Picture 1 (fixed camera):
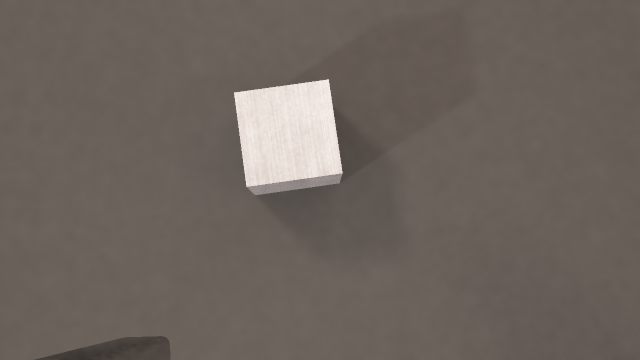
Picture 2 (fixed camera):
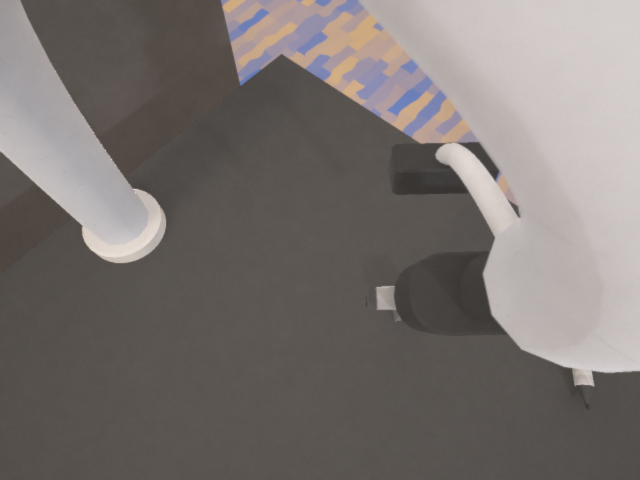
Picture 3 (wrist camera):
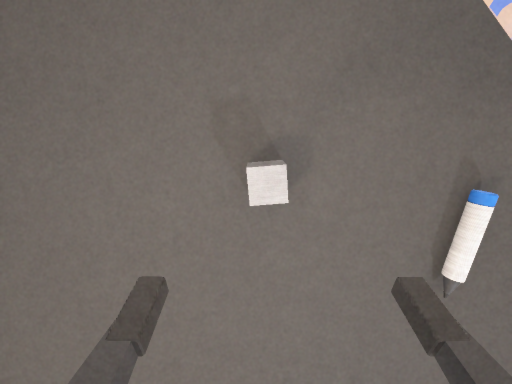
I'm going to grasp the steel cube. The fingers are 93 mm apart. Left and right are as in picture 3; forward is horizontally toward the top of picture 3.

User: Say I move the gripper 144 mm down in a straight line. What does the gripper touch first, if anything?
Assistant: The table
